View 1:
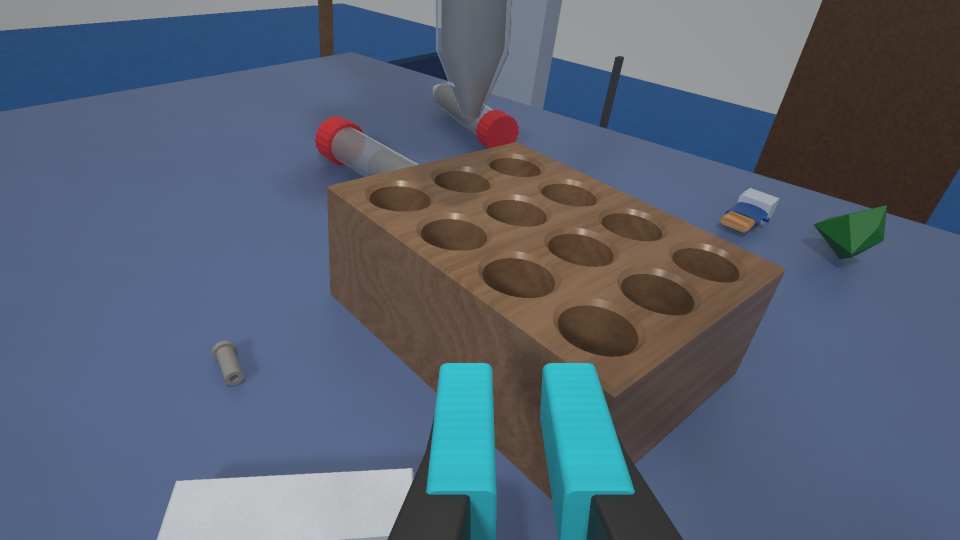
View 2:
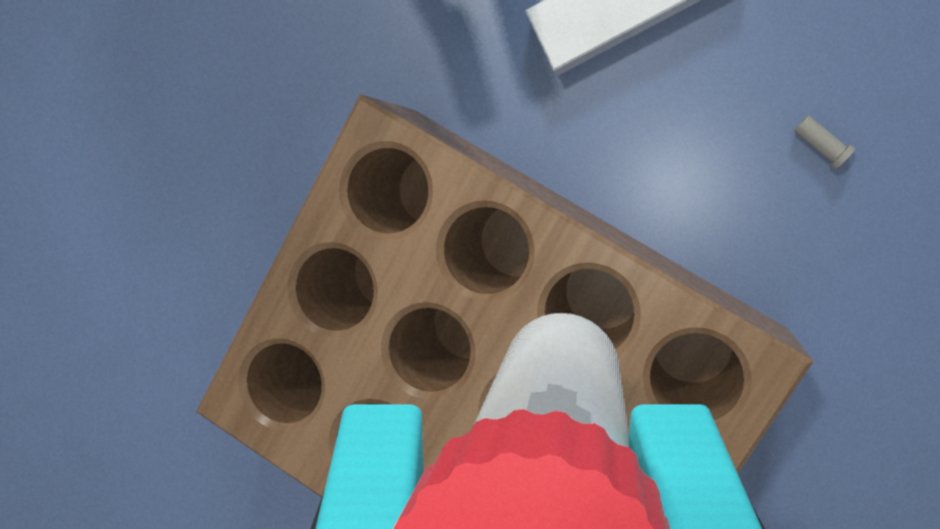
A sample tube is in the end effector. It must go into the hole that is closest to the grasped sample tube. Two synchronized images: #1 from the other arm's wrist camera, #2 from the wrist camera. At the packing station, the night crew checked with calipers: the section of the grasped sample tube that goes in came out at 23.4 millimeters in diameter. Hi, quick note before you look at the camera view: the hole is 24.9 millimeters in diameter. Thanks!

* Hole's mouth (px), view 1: [454, 230]
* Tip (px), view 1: [471, 116]
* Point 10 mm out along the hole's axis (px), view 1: [457, 206]
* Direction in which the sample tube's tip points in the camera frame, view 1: [-0.03, 0.87, 0.50]
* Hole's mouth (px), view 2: [588, 314]
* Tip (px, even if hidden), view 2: [564, 348]
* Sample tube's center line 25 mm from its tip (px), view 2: [560, 374]
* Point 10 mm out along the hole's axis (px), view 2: [584, 319]
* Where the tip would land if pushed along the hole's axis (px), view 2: [584, 319]
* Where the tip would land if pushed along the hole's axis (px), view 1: [459, 229]
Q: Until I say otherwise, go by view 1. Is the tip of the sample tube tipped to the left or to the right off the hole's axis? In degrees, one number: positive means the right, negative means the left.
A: 5
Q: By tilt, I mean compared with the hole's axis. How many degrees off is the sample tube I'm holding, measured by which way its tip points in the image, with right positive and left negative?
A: 5°
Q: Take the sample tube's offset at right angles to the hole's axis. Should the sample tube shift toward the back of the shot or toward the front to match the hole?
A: Toward the front
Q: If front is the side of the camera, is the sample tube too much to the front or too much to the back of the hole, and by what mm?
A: Too much to the back, 1.3 mm.
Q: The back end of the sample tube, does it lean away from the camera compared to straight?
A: Yes
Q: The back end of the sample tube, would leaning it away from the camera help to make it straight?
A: No
